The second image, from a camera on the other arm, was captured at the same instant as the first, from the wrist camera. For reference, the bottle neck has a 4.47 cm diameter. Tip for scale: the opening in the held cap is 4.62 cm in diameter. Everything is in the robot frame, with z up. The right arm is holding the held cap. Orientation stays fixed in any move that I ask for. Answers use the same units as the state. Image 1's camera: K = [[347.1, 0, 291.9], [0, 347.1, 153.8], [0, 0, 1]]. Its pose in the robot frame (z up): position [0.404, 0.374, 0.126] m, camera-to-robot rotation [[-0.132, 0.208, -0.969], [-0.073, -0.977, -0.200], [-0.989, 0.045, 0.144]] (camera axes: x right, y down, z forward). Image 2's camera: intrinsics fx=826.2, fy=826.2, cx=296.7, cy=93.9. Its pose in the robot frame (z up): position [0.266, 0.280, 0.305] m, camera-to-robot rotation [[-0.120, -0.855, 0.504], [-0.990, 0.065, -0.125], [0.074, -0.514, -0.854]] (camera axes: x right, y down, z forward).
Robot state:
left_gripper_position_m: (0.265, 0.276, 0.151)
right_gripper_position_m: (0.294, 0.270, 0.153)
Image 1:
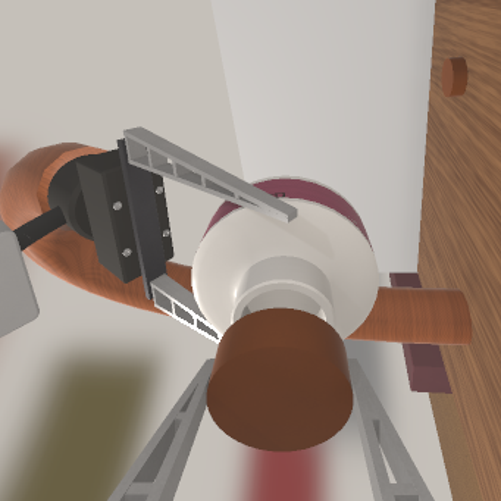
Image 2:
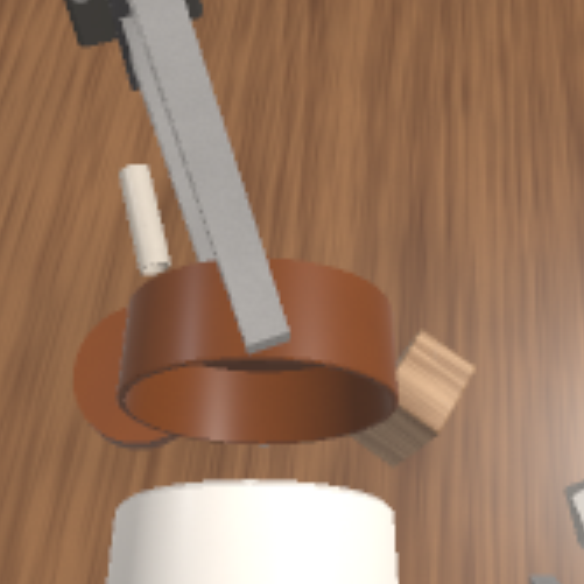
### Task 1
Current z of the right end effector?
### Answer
0.153
